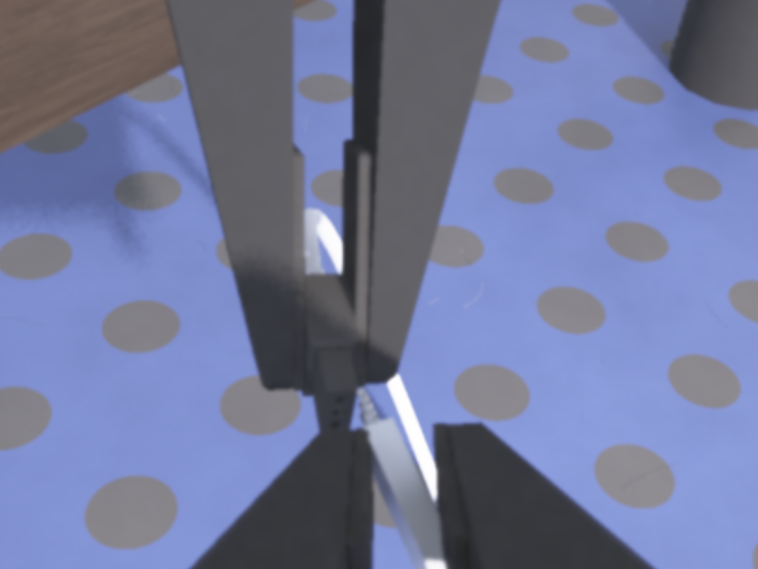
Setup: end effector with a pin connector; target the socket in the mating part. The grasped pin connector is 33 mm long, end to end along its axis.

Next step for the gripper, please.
Tilt the pin connector's back end 11 degrees to the left and 3 degrees toward the viewer, pivoting on its tip. Twist it 11 degrees clockwise, as seen from its back end. Shift the pin connector 4.0 mm to the left and 2.3 mm away from the viewer. Then guide it straight in.
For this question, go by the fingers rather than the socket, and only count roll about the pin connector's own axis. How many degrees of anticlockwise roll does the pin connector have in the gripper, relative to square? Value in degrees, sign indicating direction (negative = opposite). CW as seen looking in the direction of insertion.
-1
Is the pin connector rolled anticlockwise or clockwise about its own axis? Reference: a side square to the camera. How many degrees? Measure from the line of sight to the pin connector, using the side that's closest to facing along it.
10 degrees clockwise
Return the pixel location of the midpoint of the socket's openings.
x=338, y=413
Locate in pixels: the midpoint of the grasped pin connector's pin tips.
x=362, y=403
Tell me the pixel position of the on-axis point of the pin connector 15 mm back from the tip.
x=398, y=482
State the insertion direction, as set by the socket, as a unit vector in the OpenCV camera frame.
[-0.20, -0.83, 0.52]
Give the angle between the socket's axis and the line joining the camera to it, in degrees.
56
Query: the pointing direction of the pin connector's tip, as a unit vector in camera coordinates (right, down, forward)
[-0.39, -0.80, 0.46]
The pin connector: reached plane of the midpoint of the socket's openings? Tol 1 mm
Yes
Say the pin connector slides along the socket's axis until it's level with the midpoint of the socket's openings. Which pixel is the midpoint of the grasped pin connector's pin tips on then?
x=361, y=400
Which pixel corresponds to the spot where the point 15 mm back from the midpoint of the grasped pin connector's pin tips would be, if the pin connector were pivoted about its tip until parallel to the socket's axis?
x=379, y=485
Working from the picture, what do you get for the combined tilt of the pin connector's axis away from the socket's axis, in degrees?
11
